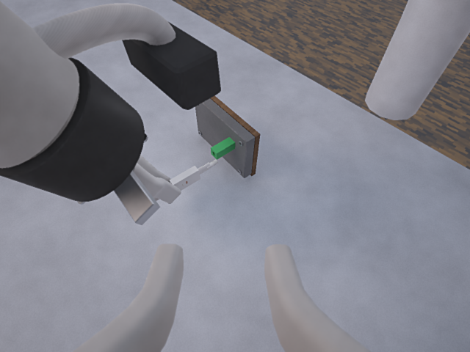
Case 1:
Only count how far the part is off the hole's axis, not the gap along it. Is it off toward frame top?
No
